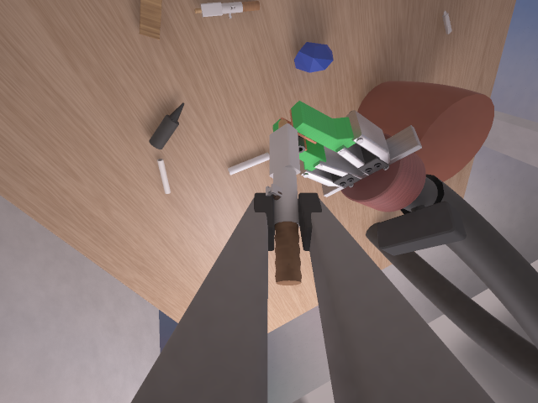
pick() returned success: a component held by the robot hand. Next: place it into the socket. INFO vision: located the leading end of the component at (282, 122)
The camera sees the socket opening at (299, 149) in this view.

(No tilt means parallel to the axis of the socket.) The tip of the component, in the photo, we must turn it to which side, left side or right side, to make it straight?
left

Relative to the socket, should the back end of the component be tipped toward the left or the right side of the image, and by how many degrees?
Toward the right side, 2 degrees

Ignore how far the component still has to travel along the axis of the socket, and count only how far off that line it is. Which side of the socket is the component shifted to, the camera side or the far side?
The camera side, 50.3 mm.

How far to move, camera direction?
50.3 mm away from the camera.
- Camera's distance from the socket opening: 17.6 cm
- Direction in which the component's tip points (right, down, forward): [0.00, -0.88, 0.47]

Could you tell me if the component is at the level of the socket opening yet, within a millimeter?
No
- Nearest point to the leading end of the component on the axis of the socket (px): (302, 180)
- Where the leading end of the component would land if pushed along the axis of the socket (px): (280, 86)
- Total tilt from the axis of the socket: 2 deg
